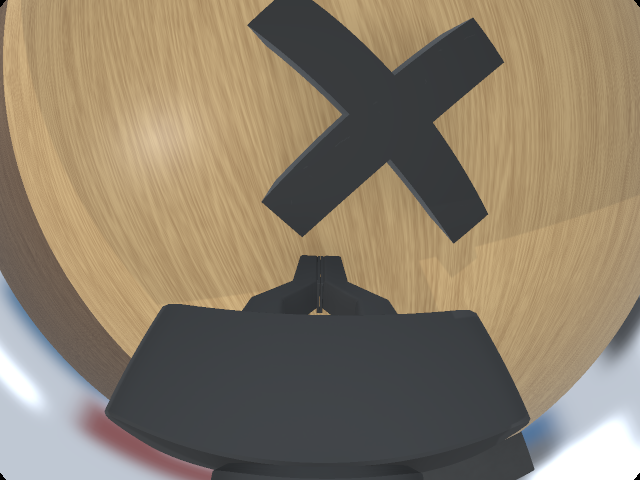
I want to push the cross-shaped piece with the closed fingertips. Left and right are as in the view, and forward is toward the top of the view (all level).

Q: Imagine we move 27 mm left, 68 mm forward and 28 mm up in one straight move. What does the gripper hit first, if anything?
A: The cross-shaped piece

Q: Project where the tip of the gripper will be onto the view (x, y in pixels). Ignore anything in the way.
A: (239, 152)

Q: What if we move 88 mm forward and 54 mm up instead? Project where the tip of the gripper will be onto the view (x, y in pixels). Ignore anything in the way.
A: (318, 77)

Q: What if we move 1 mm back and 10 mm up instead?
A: (320, 283)

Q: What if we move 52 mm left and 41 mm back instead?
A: (242, 317)
